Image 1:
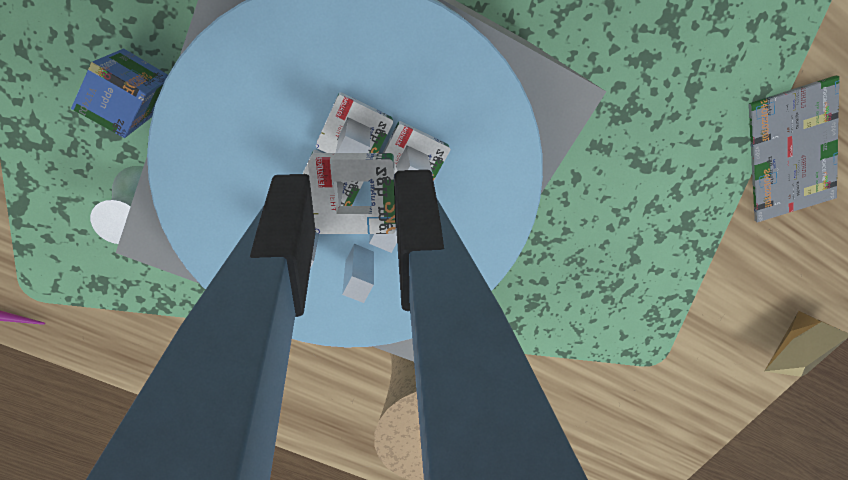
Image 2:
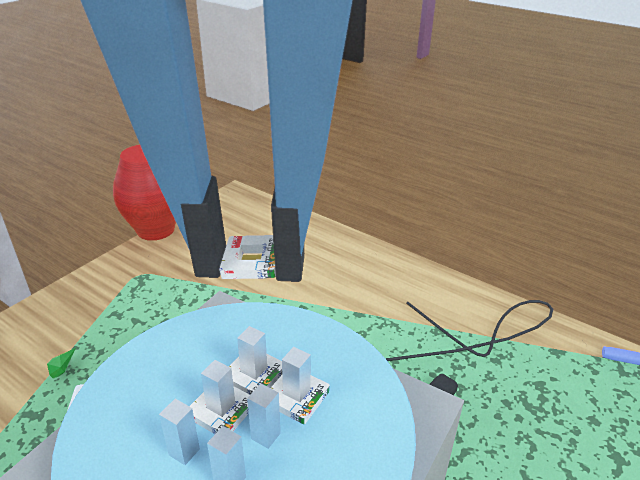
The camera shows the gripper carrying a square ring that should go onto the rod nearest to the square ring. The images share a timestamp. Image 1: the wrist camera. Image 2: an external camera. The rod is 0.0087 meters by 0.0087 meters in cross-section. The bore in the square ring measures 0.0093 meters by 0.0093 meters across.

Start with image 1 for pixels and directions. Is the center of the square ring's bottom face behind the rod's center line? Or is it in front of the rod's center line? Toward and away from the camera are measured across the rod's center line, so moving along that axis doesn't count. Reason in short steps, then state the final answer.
Image 1: leading end at (355, 190), rod at (352, 153)
Image 2: leading end at (252, 261), rod at (251, 335)
Let g be the gap along the axis, d the offset away from image 1's camera, and s the offset to the right in image 1
s ≈ 1.9 mm
In image 1 it looks 9.6 mm out along the axis: 0.32 g + 0.95 d - 0.01 s = 9.6
In image 2 it looks 29.1 mm out along the axis: 0.71 g - 0.65 d - 0.26 s = 29.1
Solving: g = 38.9 mm, d = -3.0 mm
Answer: In front

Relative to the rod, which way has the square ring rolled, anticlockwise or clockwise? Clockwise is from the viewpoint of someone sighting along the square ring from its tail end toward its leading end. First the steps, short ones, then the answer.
Across its leading end, its midline runs from (314, 190) to (395, 190)
Matched to the rod, that would run from (317, 173) to (391, 207)
So it's rolled about 28° anticlockwise
Answer: Anticlockwise

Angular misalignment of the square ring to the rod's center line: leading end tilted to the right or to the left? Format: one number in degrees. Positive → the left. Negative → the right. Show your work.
Leading end at (355, 190)
10 mm back along its center line: (350, 207)
If it were straight, that would be at (353, 205)
The difference has a component of 3.2 px to the left
At about 4.04 px/mm, that's 3.2 / 4.04 = 0.8 mm
Its tail end leans asin(0.8 / 10) = 5° that way, so its leading end points to the right
Answer: -5

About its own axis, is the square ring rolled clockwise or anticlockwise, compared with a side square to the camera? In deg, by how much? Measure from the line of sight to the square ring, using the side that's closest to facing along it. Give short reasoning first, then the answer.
Across its leading end, its midline runs from (314, 190) to (395, 190)
Square to the camera, that would run from (315, 179) to (393, 201)
So it's rolled about 17° anticlockwise
Answer: Anticlockwise, 17°

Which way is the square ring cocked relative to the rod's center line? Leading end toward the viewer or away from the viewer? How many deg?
Toward, 4°

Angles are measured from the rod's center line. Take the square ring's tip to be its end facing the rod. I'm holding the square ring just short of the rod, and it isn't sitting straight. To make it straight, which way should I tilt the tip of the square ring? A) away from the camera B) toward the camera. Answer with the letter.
A
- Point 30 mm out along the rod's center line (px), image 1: (348, 187)
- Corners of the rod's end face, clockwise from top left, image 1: (345, 135), (369, 147), (358, 169), (334, 159)
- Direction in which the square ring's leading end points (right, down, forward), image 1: [0.01, -0.50, 0.86]
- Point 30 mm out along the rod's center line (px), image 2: (247, 282)
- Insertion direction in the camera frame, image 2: [-0.01, 0.82, 0.58]
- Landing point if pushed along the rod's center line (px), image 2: (257, 331)
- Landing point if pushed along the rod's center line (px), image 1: (358, 145)

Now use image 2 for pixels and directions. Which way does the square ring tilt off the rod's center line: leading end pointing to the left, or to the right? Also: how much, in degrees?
Right, 6°

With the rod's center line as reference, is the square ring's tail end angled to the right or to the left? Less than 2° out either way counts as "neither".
Left

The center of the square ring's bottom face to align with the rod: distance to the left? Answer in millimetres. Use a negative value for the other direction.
+2.9

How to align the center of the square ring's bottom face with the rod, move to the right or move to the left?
Left
